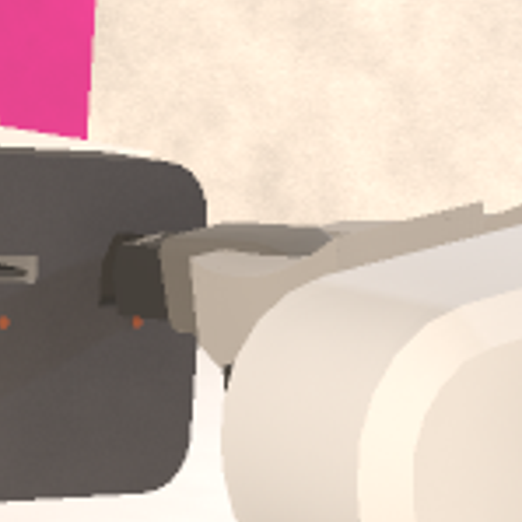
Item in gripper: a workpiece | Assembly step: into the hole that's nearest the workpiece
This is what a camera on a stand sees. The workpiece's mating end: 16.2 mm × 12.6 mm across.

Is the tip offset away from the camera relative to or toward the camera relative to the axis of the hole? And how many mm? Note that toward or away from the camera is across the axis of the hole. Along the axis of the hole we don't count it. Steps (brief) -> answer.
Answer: Tip at [147, 271], hole at [139, 270]
Gap along the axis ≈ 1.9 mm
Pushed straight in, it lands at [141, 270]
Its miss has a component of 1.3 px away from the camera
Scale that way ≈ 4.52 px/mm
Offset = 1.3 / 4.52 = 0.3 mm
Answer: away, 0.3 mm

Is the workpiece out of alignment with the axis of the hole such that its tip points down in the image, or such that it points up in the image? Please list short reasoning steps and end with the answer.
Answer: Tip at [147, 271]
10 mm back along its center line: [182, 274]
If it were straight, that would be at [179, 279]
The difference has a component of 4.8 px up in the image
At about 5.59 px/mm, that's 4.8 / 5.59 = 0.9 mm
Its rear end leans asin(0.9 / 10) = 5° that way, so its tip points down in the image
Answer: down

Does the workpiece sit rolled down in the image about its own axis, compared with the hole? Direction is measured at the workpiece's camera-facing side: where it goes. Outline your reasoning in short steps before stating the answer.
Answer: Across its tip, its midline runs from [142, 237] to [152, 305]
Matched to the hole, that would run from [148, 237] to [146, 306]
So it's rolled about 12° down in the image
Answer: yes
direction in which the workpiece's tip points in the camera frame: [-0.73, -0.11, 0.67]
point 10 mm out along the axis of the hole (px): [172, 277]
